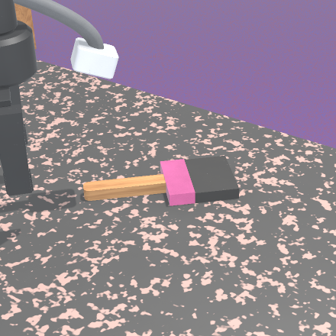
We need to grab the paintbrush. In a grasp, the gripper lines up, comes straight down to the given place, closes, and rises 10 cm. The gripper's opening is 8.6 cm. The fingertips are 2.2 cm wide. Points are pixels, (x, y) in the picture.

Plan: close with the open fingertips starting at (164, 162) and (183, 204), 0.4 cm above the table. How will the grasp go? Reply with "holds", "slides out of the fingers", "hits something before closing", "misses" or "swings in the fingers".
holds
